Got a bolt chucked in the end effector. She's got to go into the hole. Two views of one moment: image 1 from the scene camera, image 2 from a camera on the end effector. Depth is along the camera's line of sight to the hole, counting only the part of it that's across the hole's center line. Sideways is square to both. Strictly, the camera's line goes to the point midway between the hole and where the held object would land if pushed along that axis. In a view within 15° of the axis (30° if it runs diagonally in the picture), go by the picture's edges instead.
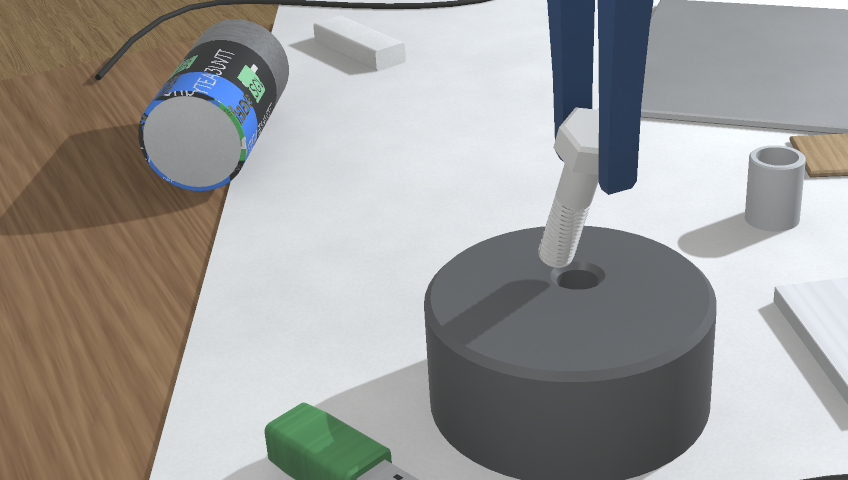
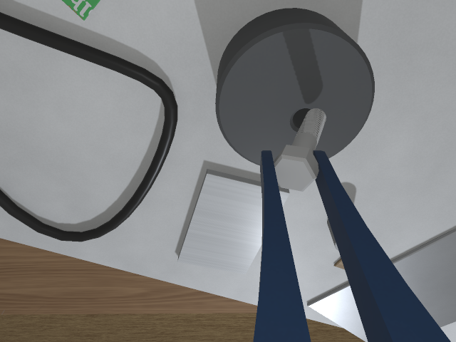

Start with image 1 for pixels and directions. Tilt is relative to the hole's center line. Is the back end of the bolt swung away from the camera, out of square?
No
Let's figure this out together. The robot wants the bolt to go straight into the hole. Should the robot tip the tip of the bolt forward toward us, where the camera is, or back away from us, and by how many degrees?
Forward toward us, 19 degrees.
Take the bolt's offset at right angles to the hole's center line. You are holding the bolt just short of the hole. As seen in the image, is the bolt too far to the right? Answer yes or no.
No
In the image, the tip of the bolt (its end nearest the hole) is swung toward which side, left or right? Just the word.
left
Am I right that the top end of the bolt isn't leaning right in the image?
No
